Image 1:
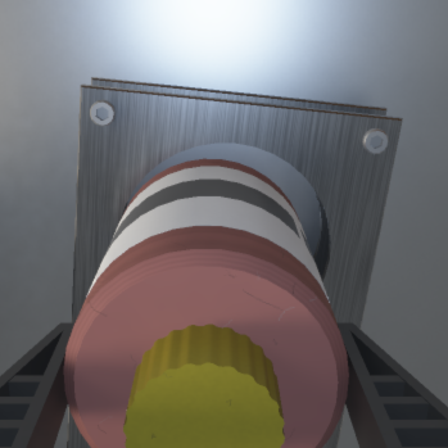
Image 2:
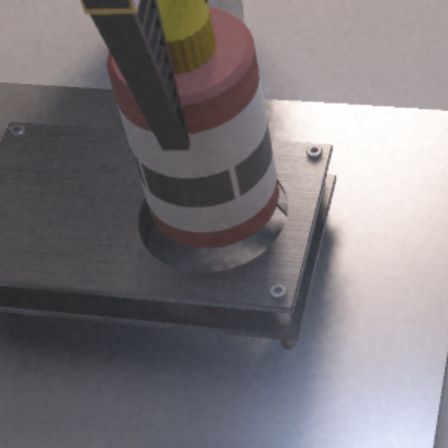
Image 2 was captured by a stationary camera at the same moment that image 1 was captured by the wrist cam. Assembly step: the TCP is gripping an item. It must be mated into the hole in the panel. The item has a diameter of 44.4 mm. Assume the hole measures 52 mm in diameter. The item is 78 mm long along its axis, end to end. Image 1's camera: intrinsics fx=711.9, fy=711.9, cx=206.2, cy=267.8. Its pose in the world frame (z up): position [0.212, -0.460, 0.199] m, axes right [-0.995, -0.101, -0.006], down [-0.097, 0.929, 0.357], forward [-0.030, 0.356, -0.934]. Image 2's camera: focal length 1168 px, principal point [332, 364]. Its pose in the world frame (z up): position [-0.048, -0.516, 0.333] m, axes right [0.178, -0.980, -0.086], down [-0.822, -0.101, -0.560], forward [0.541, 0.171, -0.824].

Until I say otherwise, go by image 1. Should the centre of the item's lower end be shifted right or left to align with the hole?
right
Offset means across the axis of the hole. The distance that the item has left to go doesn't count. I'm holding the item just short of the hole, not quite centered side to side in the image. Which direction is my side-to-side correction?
Rightward.
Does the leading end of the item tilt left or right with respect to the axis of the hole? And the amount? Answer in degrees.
right, 1 degree
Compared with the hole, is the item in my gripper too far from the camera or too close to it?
It's too close to the camera.
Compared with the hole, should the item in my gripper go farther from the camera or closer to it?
It should go farther from the camera.
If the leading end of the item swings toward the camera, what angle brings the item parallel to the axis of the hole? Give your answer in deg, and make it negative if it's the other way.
0
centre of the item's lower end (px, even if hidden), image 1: [210, 248]
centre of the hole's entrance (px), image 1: [223, 249]
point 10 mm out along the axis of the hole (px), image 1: [224, 263]
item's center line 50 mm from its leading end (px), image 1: [207, 341]
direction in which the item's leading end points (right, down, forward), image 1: [0.02, -0.35, 0.94]
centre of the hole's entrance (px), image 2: [212, 212]
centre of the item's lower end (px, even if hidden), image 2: [215, 202]
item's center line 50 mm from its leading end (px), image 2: [189, 91]
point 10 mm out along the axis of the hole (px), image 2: [207, 193]
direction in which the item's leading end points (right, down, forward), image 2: [0.08, 0.57, 0.82]
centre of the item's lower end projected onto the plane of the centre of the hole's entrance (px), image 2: [216, 205]
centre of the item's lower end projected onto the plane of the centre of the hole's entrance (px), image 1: [210, 245]
